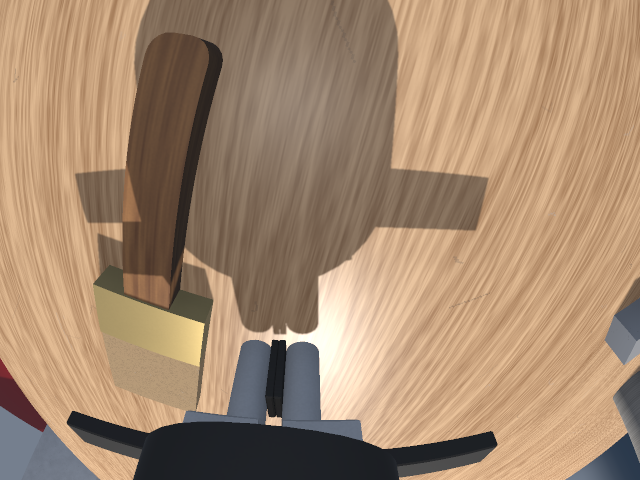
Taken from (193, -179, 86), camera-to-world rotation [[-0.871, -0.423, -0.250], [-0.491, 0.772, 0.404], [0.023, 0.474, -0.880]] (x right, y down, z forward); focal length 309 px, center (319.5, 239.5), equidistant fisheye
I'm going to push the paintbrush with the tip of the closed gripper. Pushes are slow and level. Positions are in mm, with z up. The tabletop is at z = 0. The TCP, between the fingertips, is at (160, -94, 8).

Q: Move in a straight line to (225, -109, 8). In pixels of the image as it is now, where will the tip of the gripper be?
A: (126, 247)

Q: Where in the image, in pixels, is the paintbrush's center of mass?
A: (152, 305)

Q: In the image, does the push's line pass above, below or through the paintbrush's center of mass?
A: Above it

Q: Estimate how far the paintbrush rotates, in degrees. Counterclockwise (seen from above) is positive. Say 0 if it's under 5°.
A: 34

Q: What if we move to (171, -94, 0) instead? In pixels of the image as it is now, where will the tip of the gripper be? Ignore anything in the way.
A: (256, 328)
